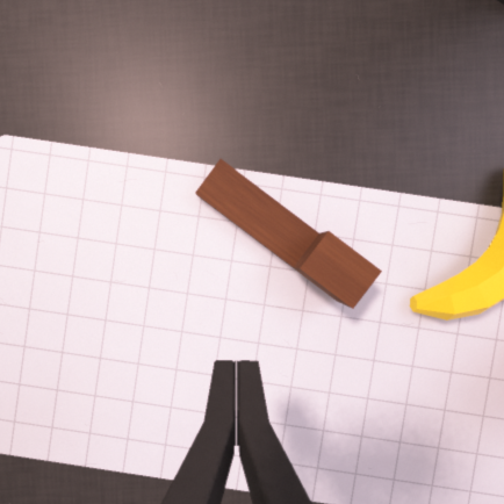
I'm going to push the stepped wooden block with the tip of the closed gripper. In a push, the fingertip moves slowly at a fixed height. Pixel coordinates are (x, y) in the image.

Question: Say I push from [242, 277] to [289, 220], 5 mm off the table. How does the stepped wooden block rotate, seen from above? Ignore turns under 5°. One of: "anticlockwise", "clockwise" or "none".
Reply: clockwise
